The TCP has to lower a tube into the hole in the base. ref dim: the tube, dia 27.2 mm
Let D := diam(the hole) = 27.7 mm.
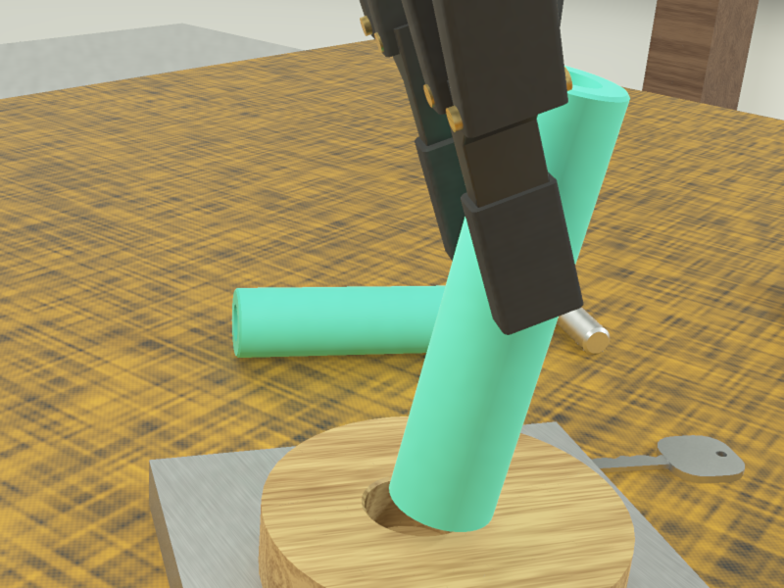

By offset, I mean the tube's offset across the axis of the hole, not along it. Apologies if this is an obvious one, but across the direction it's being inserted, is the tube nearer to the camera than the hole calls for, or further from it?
nearer

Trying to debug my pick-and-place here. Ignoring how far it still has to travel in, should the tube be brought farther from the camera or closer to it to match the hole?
Farther

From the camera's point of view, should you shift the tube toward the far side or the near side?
The far side

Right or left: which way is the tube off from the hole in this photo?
It's off to the right.

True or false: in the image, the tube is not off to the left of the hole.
True

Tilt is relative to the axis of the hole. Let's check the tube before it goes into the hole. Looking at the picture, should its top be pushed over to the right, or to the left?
Left
